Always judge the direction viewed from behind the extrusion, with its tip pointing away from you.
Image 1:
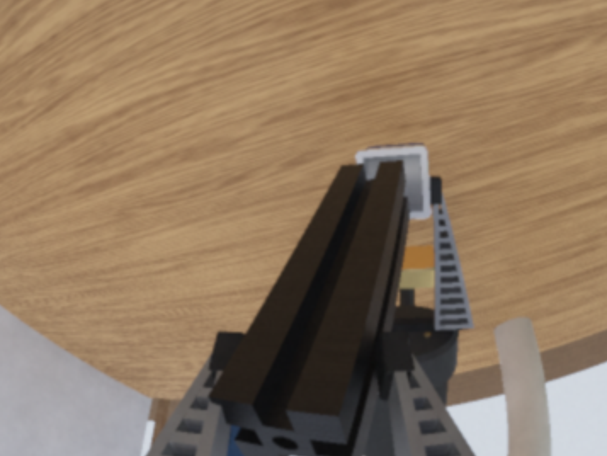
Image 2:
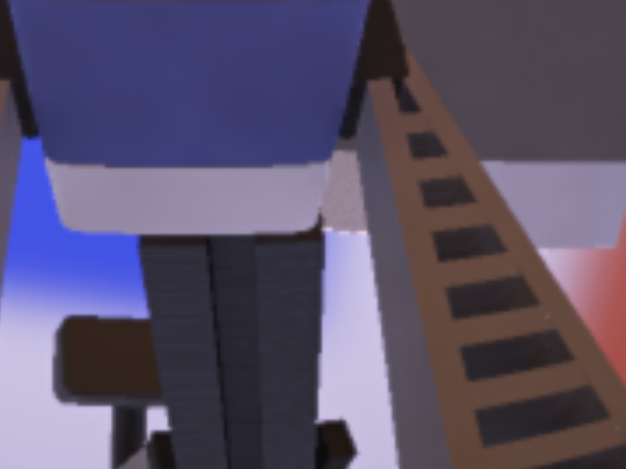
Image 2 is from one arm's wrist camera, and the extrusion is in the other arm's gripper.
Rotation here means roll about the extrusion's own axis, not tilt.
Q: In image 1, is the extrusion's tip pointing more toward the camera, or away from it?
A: away
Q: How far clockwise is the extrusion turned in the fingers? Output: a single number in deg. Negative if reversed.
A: -12
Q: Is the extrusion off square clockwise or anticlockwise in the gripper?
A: anticlockwise
